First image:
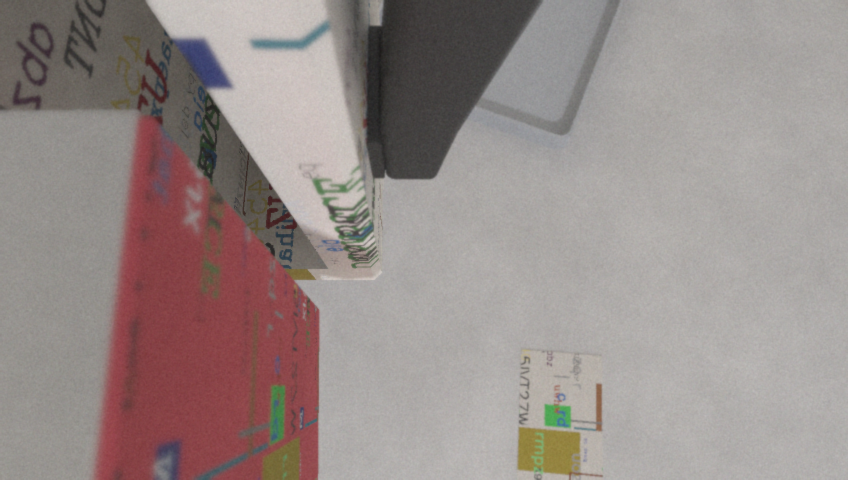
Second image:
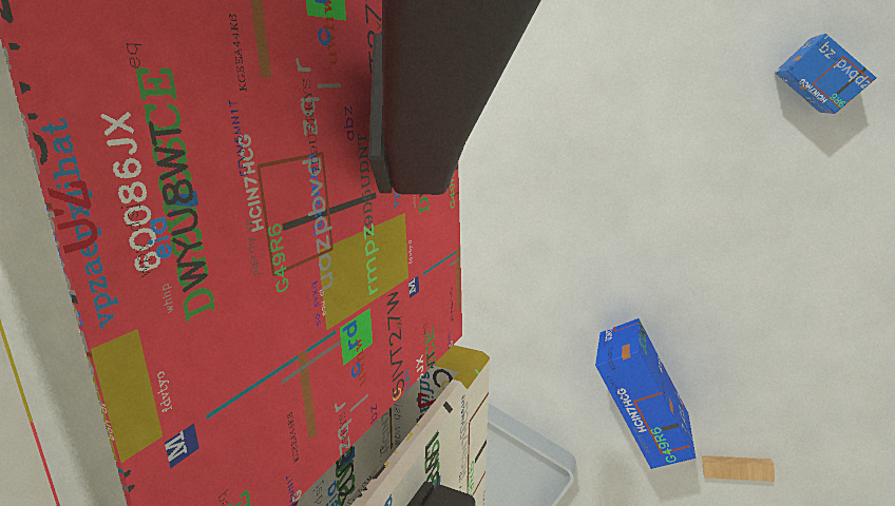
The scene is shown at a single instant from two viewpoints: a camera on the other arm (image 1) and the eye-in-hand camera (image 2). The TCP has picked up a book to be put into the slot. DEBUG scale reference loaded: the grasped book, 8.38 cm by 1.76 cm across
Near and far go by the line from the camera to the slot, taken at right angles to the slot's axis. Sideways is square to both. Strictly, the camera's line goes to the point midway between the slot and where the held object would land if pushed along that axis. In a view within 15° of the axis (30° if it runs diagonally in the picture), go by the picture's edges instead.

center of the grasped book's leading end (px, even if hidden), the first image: [220, 266]
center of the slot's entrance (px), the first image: [213, 202]
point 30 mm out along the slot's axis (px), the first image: [187, 429]
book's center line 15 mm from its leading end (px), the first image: [213, 374]
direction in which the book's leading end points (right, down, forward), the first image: [-0.05, -0.96, 0.28]
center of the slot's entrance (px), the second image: [325, 467]
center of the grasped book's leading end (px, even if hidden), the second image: [330, 420]
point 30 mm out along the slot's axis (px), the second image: [314, 328]
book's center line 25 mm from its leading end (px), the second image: [317, 302]
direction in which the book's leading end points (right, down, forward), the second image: [0.03, 0.95, 0.31]
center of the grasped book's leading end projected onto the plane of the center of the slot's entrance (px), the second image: [333, 455]
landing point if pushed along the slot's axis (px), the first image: [226, 210]

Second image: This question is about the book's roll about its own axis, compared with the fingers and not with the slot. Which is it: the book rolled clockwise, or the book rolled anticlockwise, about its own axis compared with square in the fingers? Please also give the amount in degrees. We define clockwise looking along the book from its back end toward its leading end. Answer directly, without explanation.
27.6° clockwise

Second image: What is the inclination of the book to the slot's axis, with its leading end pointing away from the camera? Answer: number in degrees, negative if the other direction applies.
-1.3

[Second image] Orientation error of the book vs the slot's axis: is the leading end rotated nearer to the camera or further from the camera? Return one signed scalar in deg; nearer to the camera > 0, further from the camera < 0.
1.3

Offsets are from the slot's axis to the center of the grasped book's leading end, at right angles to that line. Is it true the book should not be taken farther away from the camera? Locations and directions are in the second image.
Yes

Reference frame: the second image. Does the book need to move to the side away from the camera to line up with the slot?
No

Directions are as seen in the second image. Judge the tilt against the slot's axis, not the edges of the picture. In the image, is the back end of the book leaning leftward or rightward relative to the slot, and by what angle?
Leftward, 1.9°

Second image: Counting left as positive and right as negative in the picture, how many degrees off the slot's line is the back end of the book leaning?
1.9°

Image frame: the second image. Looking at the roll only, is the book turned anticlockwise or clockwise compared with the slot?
clockwise

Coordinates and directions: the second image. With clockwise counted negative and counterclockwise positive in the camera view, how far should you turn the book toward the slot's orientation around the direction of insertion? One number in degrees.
+2.3°

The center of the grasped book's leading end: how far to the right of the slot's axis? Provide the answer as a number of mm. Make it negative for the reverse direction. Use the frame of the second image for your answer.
2

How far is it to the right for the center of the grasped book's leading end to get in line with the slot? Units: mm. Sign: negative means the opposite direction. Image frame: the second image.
-2
